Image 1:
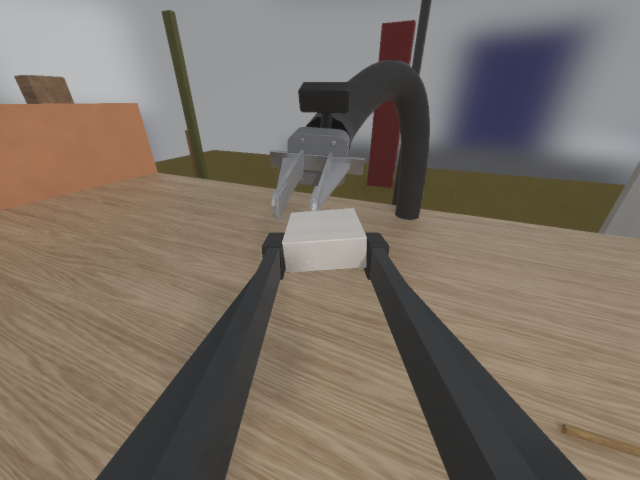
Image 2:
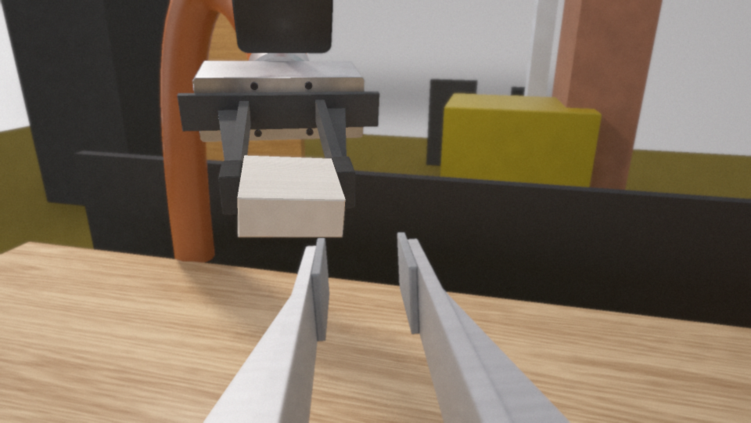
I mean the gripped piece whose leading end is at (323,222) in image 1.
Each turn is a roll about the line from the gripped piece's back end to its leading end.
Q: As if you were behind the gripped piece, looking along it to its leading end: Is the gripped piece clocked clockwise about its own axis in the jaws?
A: No
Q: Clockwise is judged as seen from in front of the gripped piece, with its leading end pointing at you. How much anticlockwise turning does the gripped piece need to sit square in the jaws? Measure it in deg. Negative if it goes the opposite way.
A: 4
